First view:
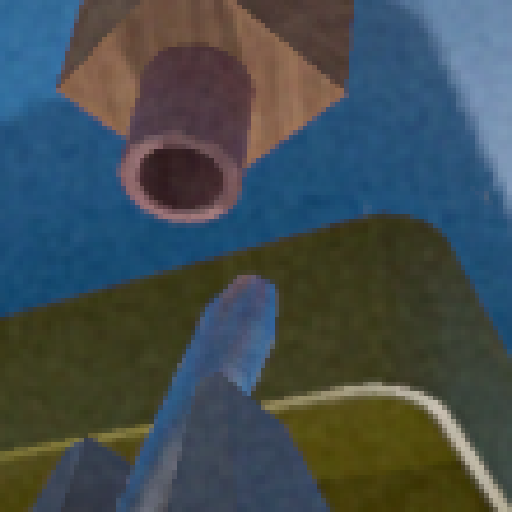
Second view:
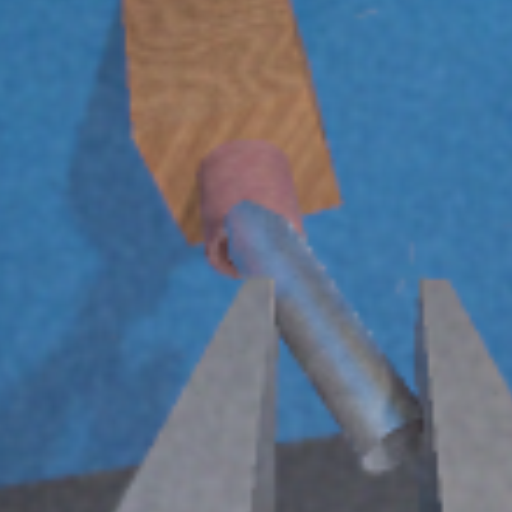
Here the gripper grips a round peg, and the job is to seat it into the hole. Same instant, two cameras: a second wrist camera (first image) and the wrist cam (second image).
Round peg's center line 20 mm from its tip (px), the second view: [308, 311]
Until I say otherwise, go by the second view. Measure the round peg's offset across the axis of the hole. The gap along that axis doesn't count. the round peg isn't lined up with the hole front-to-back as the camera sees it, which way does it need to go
back, away from the camera
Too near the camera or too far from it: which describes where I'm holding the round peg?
Too near the camera.
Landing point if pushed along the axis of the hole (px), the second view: [237, 181]
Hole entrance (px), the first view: [179, 181]
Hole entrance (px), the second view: [256, 250]
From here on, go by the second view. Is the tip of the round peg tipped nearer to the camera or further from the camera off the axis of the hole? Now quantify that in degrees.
Nearer, 1.0°
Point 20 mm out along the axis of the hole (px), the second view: [272, 352]
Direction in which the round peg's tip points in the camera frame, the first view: [0.40, -0.87, 0.29]
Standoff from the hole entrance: 6.5 mm
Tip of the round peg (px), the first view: [257, 285]
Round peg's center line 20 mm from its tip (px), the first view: [199, 414]
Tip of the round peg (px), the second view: [242, 214]
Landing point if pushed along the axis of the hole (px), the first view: [262, 248]
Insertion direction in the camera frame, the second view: [-0.16, -0.77, 0.61]
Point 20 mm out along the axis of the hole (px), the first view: [156, 302]
